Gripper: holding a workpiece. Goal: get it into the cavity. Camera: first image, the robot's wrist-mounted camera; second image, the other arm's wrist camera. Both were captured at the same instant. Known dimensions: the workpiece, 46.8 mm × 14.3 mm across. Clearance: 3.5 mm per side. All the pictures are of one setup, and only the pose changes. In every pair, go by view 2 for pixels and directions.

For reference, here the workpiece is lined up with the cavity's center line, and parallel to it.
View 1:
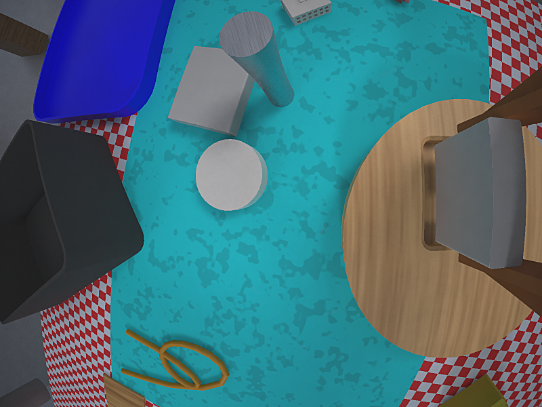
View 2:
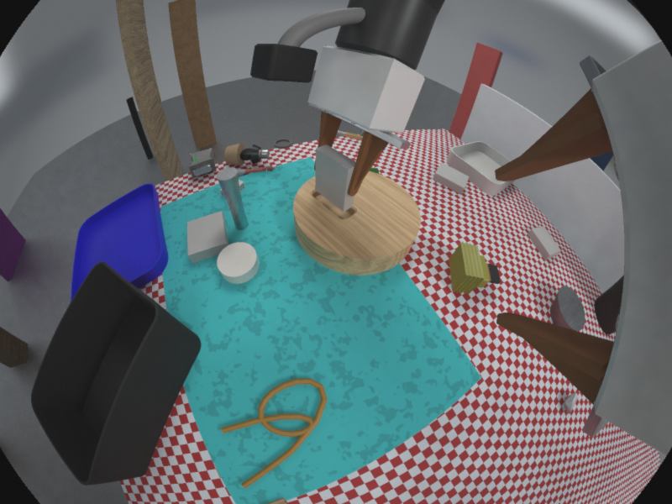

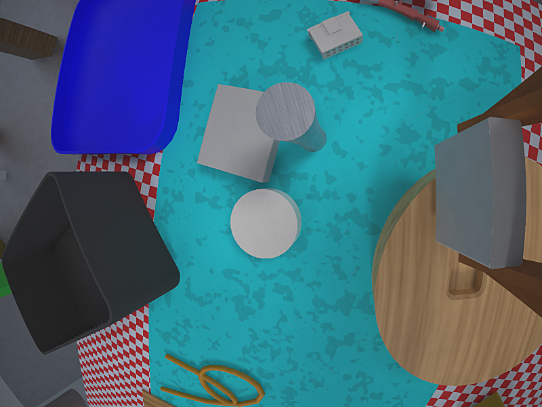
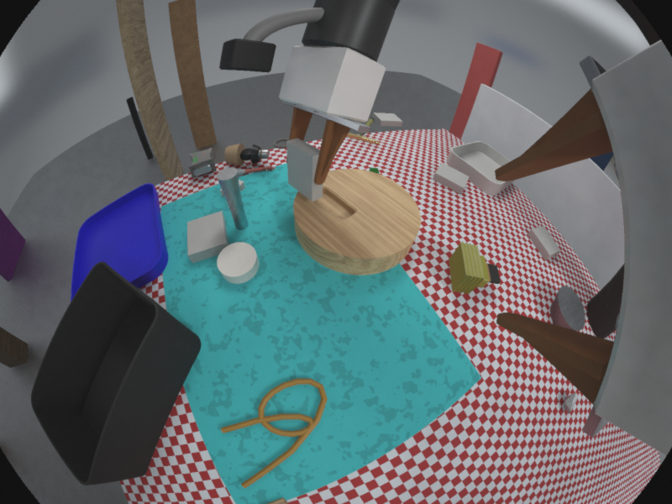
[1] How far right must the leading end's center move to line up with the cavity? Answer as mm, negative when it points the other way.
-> 32.0

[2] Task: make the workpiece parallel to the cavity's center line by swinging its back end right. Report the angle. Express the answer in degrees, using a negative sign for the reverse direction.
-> -1

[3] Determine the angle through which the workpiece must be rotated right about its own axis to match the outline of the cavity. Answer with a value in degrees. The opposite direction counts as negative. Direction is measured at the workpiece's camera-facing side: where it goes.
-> 1

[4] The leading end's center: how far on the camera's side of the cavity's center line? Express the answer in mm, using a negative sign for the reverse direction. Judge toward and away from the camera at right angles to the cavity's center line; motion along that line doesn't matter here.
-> -11.5

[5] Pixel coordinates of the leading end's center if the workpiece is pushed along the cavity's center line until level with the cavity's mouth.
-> (304, 194)

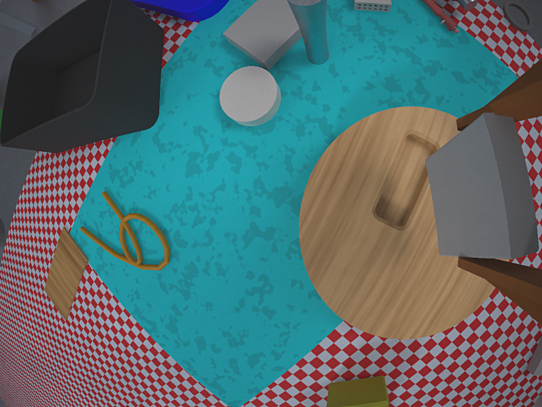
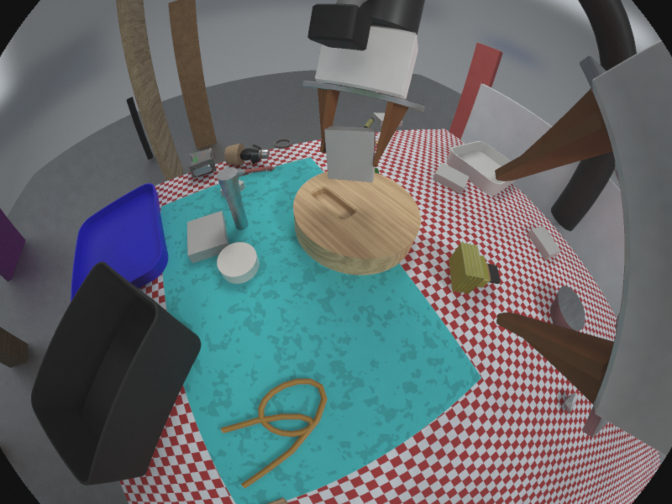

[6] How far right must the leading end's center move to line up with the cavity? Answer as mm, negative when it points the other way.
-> -16.5

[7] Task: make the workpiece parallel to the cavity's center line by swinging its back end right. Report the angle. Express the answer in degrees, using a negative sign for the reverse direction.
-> 8

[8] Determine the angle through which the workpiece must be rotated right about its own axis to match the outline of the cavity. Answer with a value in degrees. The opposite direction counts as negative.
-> -33

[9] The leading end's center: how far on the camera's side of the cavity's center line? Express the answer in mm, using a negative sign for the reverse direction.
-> -7.4

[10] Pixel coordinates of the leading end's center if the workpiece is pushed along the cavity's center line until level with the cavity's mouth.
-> (348, 198)
